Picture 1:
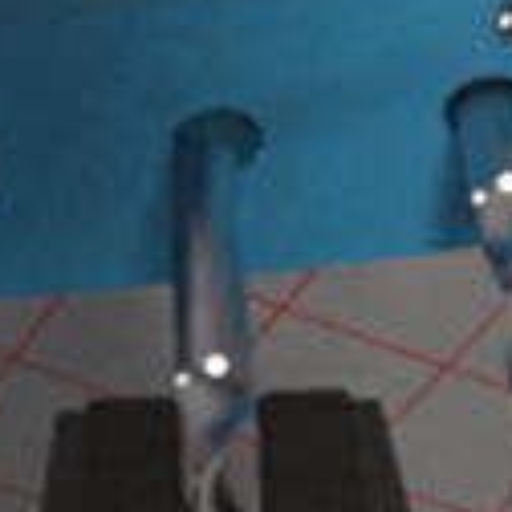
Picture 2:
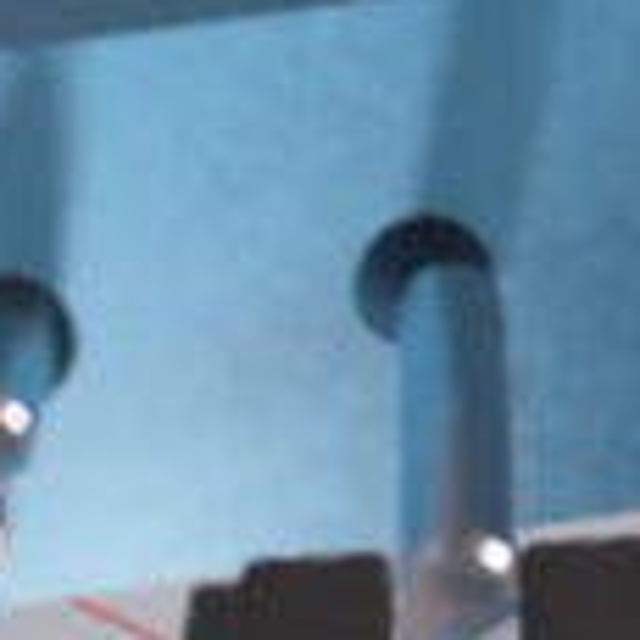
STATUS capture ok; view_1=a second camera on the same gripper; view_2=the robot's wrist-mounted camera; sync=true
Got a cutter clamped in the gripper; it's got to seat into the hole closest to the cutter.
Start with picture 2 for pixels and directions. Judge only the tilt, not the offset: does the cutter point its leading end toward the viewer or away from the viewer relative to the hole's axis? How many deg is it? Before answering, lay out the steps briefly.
If it were straight, the cutter would be seen about 26° from end-on
It's seen about 29° from end-on
Its tail end leans 29 - 26 = 3° away from the viewer, so its leading end points toward the viewer
Final answer: 3 degrees toward
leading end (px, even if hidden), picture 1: (202, 164)
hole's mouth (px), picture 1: (218, 144)
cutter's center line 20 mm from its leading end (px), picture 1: (210, 318)
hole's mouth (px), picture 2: (425, 282)
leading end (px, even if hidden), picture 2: (451, 307)
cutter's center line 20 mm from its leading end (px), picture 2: (456, 500)
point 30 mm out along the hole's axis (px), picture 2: (429, 551)
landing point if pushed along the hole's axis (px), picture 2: (450, 285)
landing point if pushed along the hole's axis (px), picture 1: (201, 142)
